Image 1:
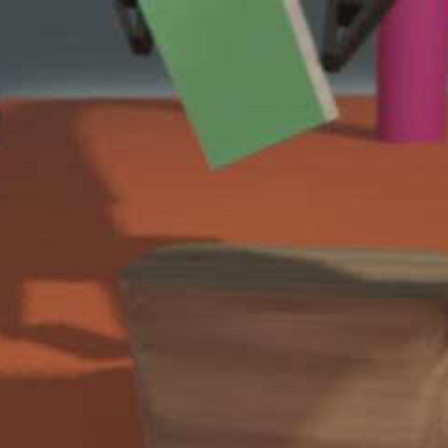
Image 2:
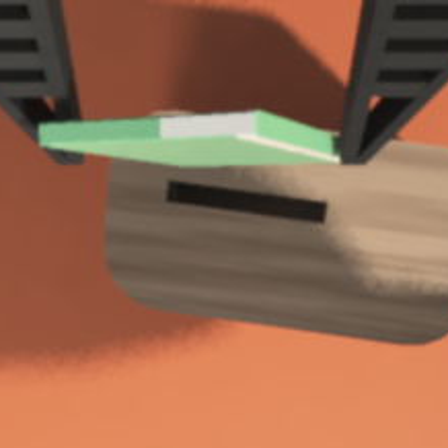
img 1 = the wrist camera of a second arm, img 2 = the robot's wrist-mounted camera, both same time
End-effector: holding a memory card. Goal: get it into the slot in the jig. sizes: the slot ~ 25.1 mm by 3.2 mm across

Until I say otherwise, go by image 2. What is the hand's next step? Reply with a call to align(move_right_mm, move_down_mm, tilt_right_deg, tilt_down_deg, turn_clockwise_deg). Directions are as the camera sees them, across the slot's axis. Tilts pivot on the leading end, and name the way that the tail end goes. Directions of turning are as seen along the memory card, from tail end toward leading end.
align(-3.6, 5.6, 21, 2, 7)
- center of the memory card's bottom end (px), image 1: (275, 144)
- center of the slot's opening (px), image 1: (256, 259)
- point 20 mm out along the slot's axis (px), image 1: (248, 140)
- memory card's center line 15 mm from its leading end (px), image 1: (239, 53)
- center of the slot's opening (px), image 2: (246, 202)
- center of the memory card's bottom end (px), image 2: (267, 155)
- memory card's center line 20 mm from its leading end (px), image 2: (197, 141)
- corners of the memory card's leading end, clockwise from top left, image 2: (186, 149), (358, 143), (357, 162), (186, 166)
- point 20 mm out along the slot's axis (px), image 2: (238, 202)
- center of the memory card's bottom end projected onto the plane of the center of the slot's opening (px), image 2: (270, 162)
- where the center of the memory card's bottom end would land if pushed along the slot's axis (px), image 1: (280, 251)
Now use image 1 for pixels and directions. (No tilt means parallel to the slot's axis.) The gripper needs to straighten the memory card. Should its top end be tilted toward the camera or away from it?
toward
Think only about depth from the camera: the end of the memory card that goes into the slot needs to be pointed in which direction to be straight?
Away from the camera
